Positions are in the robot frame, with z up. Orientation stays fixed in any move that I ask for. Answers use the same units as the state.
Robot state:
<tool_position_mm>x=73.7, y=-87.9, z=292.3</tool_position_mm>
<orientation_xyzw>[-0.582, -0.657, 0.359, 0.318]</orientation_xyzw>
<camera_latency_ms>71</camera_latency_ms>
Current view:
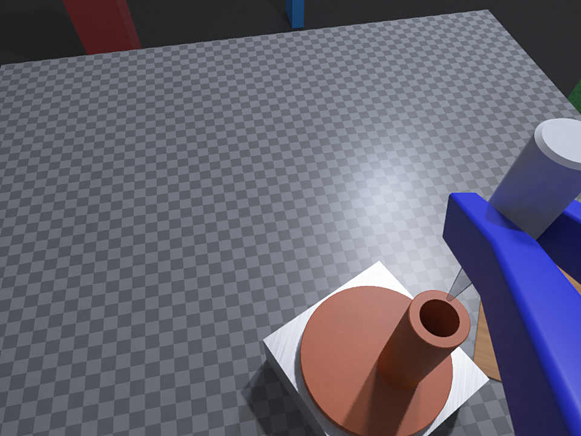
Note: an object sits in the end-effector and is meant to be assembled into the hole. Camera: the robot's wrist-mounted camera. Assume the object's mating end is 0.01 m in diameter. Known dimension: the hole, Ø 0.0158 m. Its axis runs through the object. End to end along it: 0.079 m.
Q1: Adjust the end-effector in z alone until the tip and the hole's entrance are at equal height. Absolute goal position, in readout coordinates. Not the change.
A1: x=73.7, y=-87.9, z=274.8
